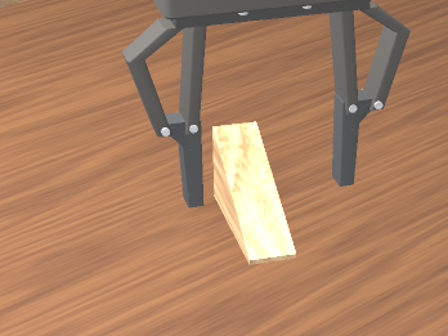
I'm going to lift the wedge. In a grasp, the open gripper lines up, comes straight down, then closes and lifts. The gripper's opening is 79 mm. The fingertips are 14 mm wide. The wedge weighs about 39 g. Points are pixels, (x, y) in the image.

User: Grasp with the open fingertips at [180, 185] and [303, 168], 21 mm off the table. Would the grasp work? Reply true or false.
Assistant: true
